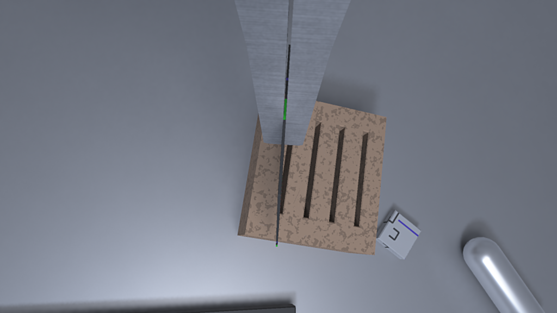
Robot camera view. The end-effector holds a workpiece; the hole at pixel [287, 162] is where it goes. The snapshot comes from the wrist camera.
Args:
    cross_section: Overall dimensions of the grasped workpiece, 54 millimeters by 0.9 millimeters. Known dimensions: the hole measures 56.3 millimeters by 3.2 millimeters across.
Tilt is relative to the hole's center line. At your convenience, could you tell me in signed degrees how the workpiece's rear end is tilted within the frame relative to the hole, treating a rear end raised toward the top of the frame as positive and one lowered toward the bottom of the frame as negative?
+10.7°
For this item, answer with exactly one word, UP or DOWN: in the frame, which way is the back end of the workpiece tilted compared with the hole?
UP
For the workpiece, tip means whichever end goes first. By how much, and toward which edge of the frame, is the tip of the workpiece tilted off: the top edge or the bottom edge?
10.7° toward the bottom edge
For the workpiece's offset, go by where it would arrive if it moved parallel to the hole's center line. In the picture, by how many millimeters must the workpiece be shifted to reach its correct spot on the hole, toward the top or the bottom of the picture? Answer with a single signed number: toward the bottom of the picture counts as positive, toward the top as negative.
-19 mm
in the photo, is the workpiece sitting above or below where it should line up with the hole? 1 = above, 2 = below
2
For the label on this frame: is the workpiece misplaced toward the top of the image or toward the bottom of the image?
Bottom
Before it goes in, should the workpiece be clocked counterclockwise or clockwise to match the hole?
clockwise
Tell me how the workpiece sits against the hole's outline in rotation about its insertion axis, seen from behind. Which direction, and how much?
Counterclockwise, 3.5 degrees
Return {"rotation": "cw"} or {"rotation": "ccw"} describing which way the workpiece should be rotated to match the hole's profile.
{"rotation": "cw"}
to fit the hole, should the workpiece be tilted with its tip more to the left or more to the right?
left
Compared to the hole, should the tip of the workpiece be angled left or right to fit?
Left.
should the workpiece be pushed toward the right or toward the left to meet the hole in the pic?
toward the right
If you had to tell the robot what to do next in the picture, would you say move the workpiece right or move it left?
I'd say move it right.
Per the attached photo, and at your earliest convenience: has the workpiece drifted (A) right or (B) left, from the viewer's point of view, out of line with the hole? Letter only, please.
B
